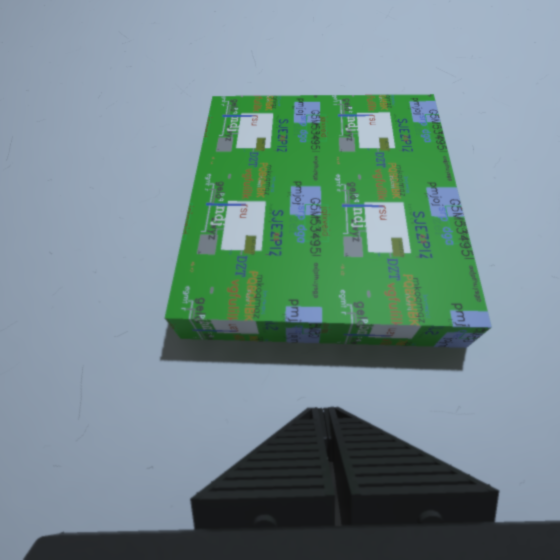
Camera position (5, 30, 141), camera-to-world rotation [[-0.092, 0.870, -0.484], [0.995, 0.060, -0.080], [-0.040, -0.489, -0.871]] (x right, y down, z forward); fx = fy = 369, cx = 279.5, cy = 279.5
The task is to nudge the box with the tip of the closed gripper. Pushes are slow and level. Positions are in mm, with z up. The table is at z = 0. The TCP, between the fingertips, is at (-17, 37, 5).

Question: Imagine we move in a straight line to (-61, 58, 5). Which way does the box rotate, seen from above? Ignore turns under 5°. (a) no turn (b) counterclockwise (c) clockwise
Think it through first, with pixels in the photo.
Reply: The push goes from (322, 418) to (378, 308).
In the photo, it goes mostly up.
The center of mass is at (320, 203). Projected to the push's height, it's at (320, 211).
The push's line passes right of the center of mass.
Pushing up, right of the center of mass, turns it counterclockwise.
Answer: b

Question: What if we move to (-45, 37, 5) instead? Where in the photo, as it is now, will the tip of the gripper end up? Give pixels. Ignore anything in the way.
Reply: (325, 342)

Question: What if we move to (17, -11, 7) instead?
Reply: (164, 519)
